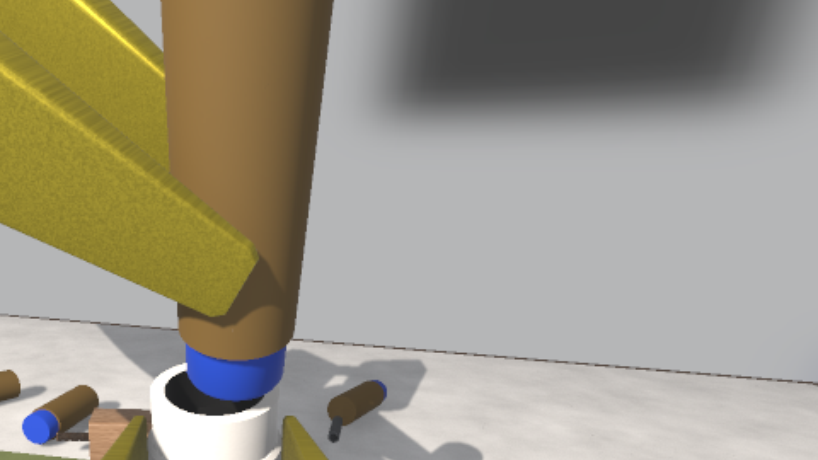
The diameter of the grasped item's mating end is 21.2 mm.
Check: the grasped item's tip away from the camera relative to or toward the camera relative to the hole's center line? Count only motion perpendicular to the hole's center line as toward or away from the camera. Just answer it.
toward
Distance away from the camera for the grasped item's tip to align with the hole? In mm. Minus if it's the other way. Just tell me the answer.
3.3
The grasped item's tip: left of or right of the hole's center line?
right
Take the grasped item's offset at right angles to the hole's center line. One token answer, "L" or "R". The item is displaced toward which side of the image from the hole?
R
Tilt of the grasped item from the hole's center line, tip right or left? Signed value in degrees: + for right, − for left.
0
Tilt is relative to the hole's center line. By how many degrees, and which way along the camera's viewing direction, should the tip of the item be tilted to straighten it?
10° toward the camera
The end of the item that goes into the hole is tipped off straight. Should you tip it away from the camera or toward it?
toward
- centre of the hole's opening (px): (214, 388)
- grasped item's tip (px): (234, 371)
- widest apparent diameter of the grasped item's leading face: 91 px
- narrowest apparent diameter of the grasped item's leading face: 56 px
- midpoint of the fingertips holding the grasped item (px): (265, 253)
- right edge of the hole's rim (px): (265, 389)
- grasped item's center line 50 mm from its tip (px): (242, 116)
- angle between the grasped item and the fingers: 64°
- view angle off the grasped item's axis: 52°
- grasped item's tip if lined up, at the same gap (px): (214, 364)
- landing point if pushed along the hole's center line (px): (234, 396)
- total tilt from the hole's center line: 10°
